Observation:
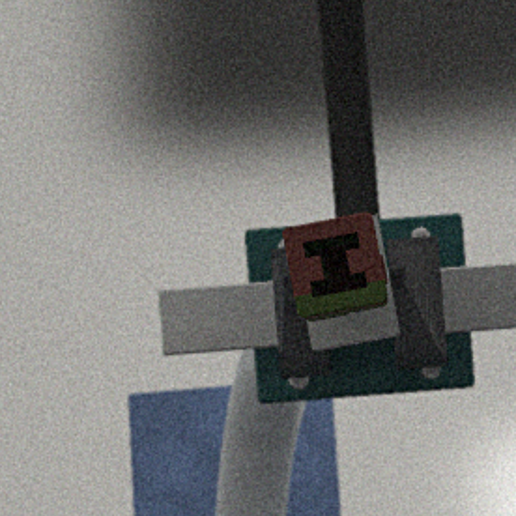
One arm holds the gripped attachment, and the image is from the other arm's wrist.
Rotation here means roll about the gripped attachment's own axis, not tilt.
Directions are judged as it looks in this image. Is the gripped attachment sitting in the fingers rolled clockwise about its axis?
no
